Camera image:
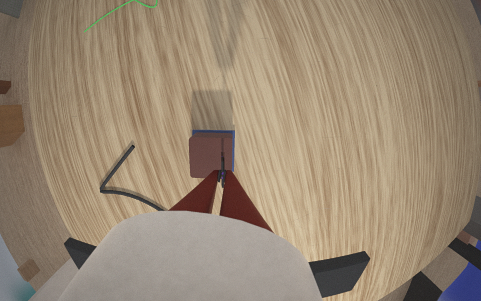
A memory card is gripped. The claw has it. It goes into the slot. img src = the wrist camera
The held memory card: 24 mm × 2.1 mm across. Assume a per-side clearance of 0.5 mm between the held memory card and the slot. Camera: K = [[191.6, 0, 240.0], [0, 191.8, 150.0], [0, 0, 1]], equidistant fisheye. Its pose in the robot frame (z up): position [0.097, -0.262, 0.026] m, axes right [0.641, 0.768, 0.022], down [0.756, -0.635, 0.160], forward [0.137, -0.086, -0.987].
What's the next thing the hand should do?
Tilt the memory card's rear end 3° to the left and 9° further from the camera, pivoting on its leading end. Move the memory card 1.1 mm nearer to the camera. Then slide it straight in.
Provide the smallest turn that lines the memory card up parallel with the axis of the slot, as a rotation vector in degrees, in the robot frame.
[9, 3, 0]
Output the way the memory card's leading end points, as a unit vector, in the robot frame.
[-0.02, -0.09, -1.00]
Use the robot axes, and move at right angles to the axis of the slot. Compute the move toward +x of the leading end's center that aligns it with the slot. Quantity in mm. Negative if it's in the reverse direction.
-0.8
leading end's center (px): (222, 167)
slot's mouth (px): (222, 163)
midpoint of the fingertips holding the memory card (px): (222, 172)
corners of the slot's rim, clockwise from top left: (221, 151), (224, 152), (224, 173), (221, 173)
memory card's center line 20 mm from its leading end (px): (222, 171)
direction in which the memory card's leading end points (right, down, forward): [-0.10, -0.12, 0.99]
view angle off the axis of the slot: 19°
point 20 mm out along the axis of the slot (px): (221, 169)
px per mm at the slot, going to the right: 0.9
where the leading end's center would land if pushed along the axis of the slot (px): (222, 164)
